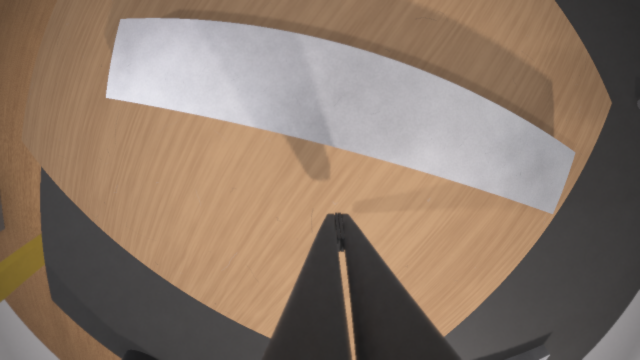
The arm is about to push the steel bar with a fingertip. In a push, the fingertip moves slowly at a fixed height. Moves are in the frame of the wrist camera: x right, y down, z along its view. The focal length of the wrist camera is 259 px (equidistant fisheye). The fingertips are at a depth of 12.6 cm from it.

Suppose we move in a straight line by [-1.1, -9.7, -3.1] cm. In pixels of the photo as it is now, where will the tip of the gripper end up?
[315, 1]

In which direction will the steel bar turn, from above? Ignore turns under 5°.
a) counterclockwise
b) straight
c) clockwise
c

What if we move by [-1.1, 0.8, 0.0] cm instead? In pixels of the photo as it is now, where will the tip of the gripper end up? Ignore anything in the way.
[314, 234]
